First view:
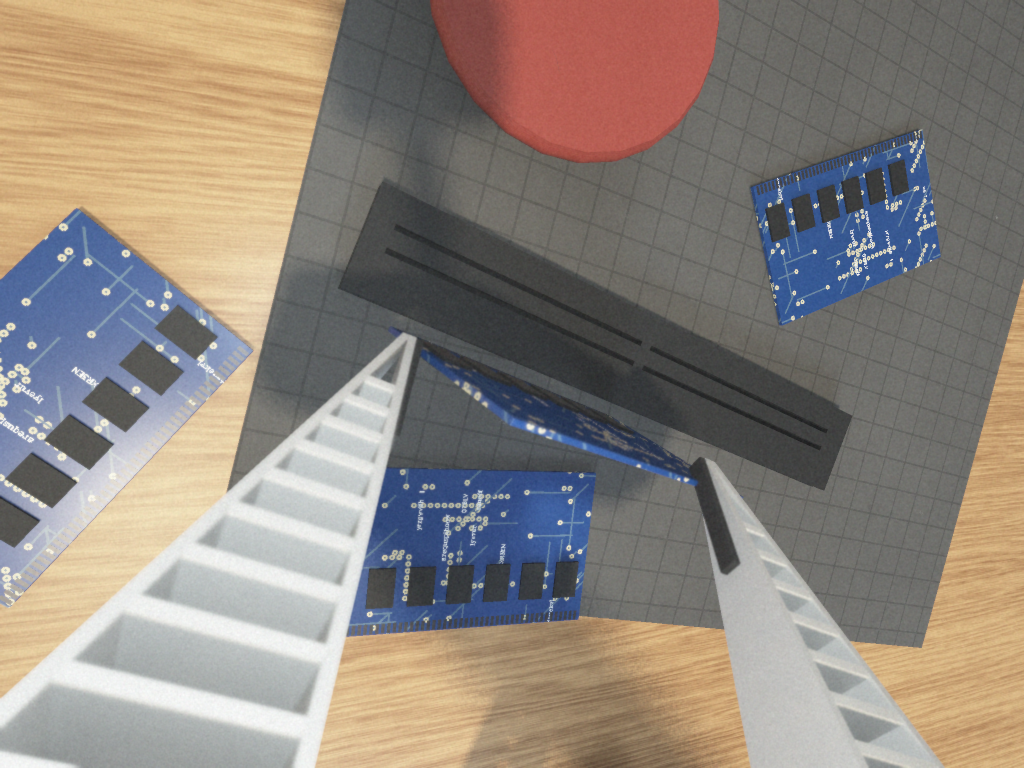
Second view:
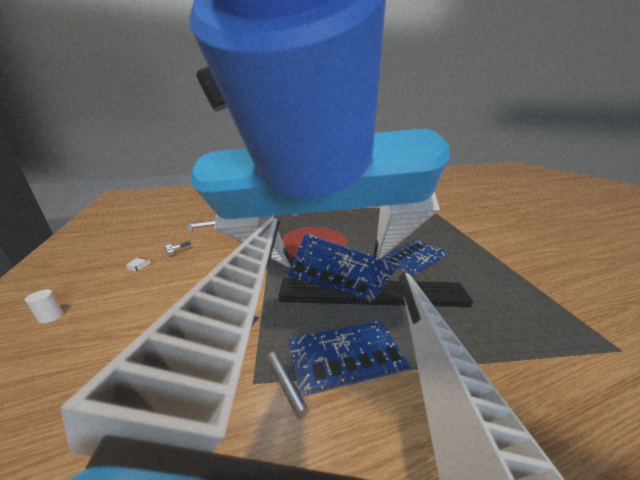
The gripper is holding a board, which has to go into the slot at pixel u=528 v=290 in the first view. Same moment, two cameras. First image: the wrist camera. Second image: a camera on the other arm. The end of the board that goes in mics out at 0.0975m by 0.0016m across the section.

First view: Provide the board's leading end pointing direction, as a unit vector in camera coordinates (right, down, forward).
[-0.55, -0.37, 0.75]

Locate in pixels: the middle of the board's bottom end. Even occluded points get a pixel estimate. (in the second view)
(330, 288)

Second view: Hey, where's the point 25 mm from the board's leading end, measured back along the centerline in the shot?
(339, 273)

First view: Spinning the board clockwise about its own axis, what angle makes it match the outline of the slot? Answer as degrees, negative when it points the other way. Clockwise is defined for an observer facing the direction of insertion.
-1

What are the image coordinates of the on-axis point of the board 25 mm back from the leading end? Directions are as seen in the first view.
(566, 412)

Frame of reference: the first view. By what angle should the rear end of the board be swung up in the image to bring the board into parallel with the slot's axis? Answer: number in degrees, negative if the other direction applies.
15

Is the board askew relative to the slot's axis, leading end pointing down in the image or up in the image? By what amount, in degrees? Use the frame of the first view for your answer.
15° up

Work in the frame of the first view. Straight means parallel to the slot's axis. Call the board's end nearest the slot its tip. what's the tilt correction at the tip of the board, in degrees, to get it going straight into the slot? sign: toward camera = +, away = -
-16°

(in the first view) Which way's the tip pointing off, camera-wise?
Toward the camera.

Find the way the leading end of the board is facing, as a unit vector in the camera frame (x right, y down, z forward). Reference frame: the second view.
[-0.34, 0.74, 0.57]

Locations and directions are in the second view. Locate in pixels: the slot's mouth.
(328, 284)

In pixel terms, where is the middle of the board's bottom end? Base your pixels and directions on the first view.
(517, 380)

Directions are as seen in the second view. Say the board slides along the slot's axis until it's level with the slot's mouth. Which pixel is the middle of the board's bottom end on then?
(330, 301)

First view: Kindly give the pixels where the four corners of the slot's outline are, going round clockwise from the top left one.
(402, 227), (637, 338), (635, 343), (400, 232)

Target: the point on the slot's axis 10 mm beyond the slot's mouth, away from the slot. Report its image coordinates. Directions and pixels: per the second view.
(328, 277)

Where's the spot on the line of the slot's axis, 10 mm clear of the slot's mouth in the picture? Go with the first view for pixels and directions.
(540, 289)

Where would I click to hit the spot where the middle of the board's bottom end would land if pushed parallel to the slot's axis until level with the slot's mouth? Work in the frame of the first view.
(500, 375)

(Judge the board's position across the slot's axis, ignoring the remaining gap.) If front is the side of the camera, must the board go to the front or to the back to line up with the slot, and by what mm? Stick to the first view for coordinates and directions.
To the back, 7.3 mm.

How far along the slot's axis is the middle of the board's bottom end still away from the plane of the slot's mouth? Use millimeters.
16.6 mm

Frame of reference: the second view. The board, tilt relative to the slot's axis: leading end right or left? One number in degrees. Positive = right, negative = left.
-20

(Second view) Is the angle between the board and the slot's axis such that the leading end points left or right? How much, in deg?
20° left

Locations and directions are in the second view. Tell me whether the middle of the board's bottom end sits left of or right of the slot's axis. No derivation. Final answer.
Right

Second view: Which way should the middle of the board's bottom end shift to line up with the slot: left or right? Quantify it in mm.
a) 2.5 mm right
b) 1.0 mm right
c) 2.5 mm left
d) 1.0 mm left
c
